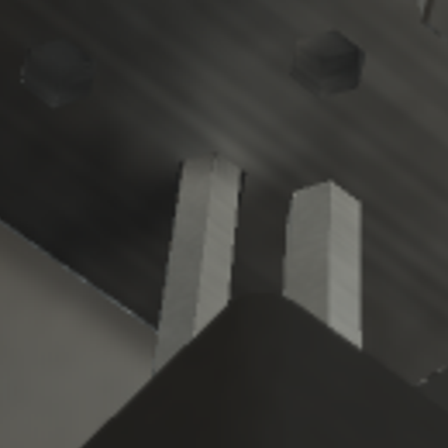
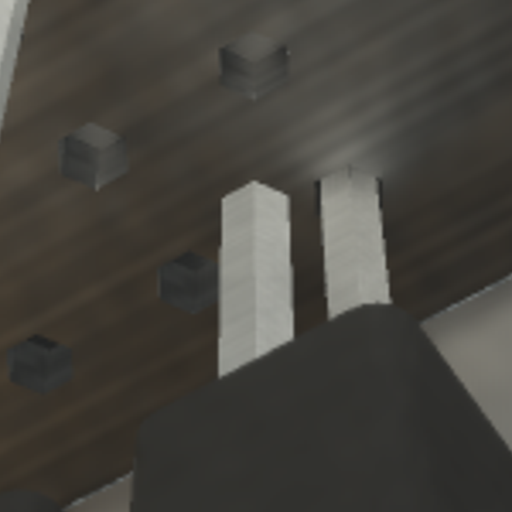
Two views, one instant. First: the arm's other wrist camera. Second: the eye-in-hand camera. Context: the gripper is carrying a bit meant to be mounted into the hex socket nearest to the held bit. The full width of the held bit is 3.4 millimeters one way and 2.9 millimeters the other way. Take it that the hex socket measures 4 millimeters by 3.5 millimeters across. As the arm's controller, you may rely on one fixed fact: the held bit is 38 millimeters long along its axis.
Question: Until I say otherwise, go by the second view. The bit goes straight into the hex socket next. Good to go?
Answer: Yes. It's lined up and straight, so slide it straight in.
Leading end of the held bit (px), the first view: [323, 210]
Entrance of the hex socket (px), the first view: [327, 64]
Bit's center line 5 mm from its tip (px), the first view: [321, 276]
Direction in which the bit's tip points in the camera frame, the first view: [-0.01, -0.41, 0.91]
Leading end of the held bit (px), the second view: [255, 211]
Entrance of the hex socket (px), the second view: [253, 65]
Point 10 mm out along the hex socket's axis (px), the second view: [254, 171]
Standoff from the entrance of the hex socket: 13.2 mm
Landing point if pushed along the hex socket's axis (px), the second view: [254, 67]
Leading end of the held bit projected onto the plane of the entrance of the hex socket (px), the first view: [326, 65]
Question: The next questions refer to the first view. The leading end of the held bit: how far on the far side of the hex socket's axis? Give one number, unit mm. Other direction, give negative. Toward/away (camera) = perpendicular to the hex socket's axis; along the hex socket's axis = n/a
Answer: 0.1
